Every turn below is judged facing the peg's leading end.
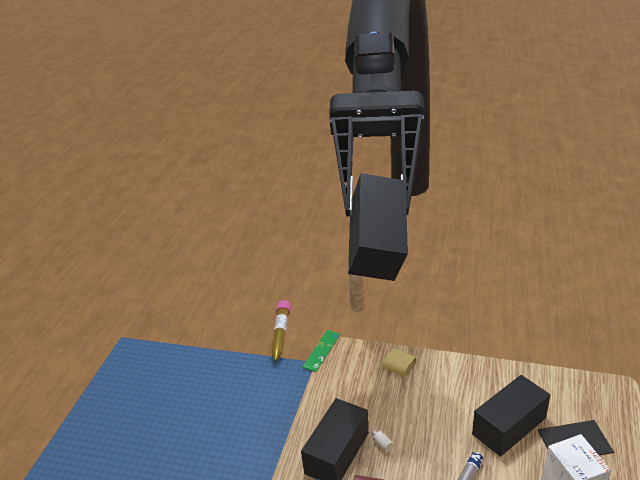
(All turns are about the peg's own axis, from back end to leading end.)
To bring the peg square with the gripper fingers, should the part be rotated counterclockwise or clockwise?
Counterclockwise
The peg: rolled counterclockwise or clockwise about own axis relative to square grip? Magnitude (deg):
Clockwise, 16 degrees
